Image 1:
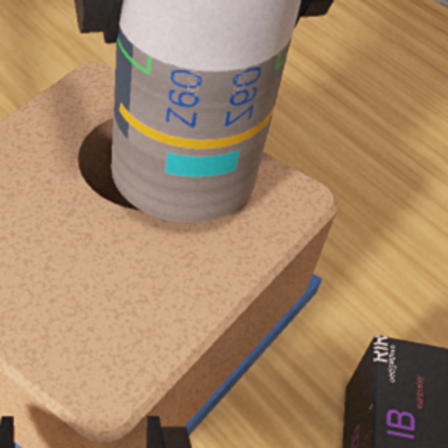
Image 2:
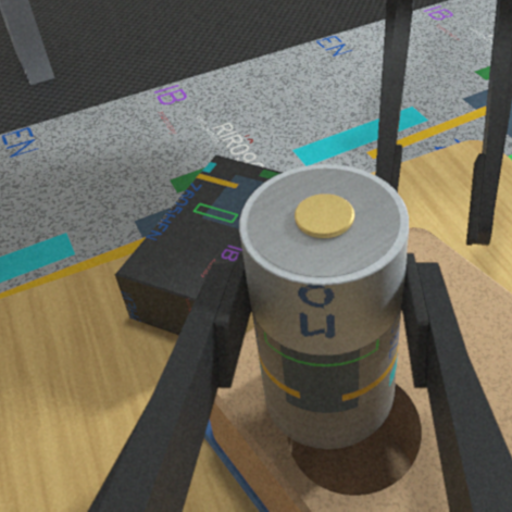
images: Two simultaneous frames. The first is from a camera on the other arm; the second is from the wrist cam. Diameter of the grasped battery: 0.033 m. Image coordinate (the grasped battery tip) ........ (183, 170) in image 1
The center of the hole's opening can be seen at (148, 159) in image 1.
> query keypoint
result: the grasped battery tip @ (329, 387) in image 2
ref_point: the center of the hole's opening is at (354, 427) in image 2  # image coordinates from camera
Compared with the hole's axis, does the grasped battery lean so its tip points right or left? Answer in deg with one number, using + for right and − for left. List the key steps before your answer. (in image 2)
Tip at (329, 387)
50 mm back along its center line: (325, 255)
If it were straight, that would be at (325, 255)
The difference has a component of 0.2 px right
At about 4.86 px/mm, that's 0.2 / 4.86 = 0.0 mm
Its tail end leans asin(0.0 / 50) = 0° that way
=> 0
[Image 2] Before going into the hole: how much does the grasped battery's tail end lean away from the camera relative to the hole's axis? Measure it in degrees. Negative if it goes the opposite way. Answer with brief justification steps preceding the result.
If it were straight, the grasped battery would be seen about 31° from end-on
It's seen about 31° from end-on
Its tail end leans 31 - 31 = 0°
=> 0
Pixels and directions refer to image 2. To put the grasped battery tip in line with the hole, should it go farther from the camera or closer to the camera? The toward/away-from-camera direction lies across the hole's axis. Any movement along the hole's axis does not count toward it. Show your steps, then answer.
Image 2: tip at (329, 387), hole at (354, 427)
Image 1: tip at (183, 170), hole at (148, 159)
Let g be the gap along the axis, d the offset away from image 2's camera, and s the offset to the right in image 2
s ≈ -6.2 mm
In image 2 it looks 9.5 mm out along the axis: 0.48 g + 0.88 d + 0.03 s = 9.5
In image 1 it looks -1.7 mm out along the axis: 0.73 g - 0.66 d - 0.17 s = -1.7
Solving: g = 4.1 mm, d = 8.7 mm
=> Closer
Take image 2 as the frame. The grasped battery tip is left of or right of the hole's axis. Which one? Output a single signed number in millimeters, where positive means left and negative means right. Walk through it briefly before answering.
Tip at (329, 387), hole at (354, 427)
Gap along the axis ≈ 4.1 mm
Pushed straight in, it lands at (329, 396)
Its miss has a component of 24.5 px left
Scale that way ≈ 3.94 px/mm
Offset = 24.5 / 3.94 = 6.2 mm
=> 6.2
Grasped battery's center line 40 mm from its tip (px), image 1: (206, 10)
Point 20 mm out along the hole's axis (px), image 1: (154, 90)
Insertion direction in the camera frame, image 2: [0.00, 0.75, 0.67]
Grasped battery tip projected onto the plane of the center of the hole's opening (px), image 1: (181, 183)
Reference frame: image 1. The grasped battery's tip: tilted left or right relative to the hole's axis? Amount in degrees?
0 degrees
